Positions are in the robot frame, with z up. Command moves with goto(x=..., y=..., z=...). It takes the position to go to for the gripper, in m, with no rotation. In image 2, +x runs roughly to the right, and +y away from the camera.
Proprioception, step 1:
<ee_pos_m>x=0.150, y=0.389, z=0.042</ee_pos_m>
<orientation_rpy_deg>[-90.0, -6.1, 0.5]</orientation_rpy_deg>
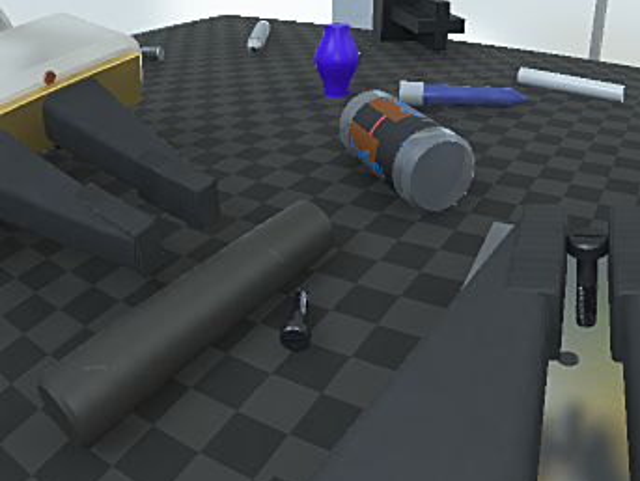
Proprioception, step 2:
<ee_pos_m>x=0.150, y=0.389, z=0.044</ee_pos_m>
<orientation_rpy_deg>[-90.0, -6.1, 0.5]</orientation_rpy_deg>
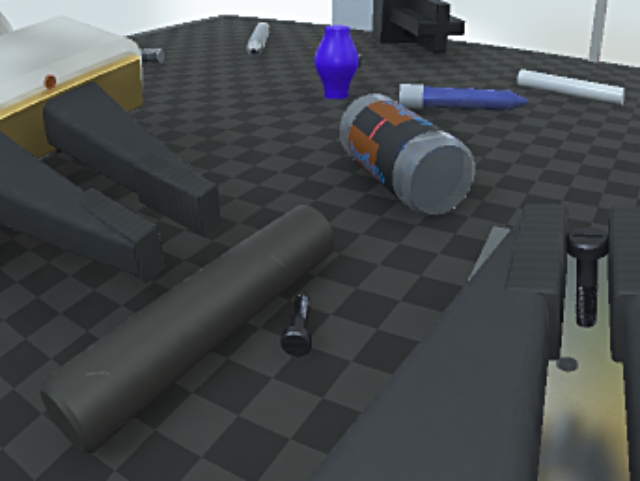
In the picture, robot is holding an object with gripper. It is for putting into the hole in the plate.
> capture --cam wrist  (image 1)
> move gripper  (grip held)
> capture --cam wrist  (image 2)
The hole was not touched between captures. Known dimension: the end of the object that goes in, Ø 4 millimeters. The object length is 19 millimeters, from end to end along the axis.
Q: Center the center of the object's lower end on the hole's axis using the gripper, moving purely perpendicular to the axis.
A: goto(x=0.148, y=0.392, z=0.044)
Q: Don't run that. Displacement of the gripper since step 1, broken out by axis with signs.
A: x=0.000, y=0.000, z=0.002
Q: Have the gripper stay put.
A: goto(x=0.150, y=0.389, z=0.044)
